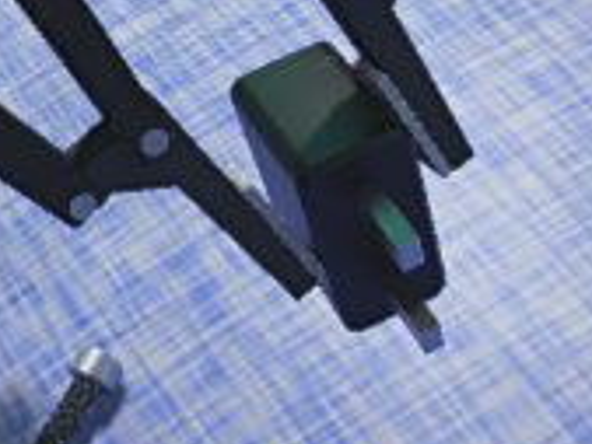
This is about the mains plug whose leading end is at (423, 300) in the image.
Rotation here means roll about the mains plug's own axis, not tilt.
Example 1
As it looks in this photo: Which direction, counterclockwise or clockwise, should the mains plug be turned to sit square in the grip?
Counterclockwise
